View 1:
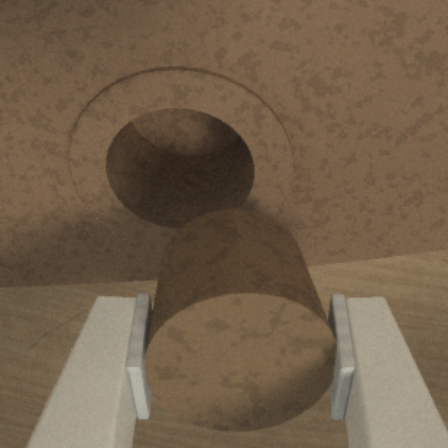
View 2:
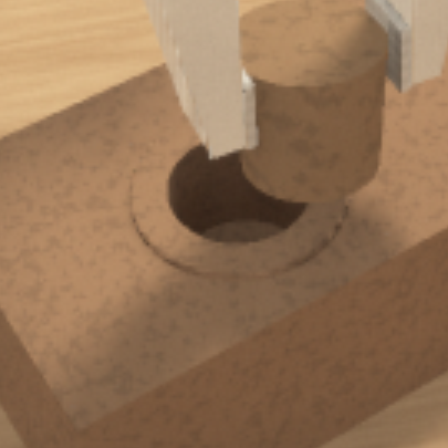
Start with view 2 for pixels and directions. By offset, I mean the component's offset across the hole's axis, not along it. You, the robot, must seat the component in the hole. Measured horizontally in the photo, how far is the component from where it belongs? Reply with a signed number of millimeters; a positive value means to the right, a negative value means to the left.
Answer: +13 mm
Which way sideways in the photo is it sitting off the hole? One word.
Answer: right
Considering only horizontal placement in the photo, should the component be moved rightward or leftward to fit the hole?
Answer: It should be moved leftward.
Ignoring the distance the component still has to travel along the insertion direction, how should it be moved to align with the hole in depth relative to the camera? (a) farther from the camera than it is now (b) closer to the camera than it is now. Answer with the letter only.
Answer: a
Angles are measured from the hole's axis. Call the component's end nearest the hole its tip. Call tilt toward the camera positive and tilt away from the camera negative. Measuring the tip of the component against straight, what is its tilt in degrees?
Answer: +10°
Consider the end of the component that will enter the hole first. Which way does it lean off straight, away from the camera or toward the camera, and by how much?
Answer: Toward the camera, 10°
